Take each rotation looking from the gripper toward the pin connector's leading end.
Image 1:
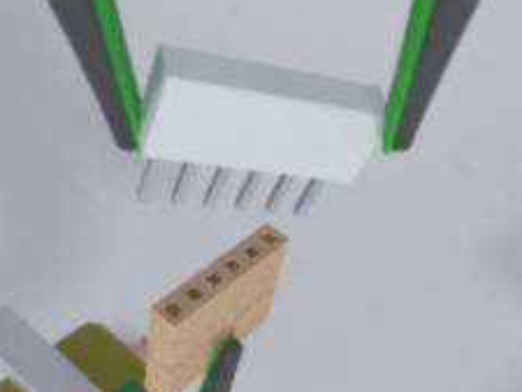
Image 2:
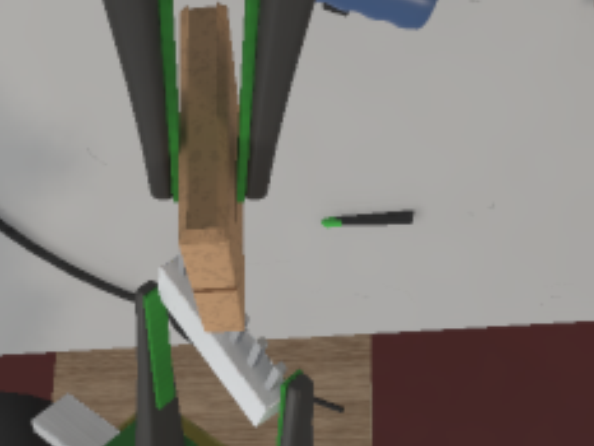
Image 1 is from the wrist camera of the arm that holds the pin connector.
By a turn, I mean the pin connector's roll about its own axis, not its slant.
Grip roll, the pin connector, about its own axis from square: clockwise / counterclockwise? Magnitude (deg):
counterclockwise, 13°
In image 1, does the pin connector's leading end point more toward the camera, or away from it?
away
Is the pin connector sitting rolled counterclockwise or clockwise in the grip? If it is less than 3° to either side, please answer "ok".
counterclockwise
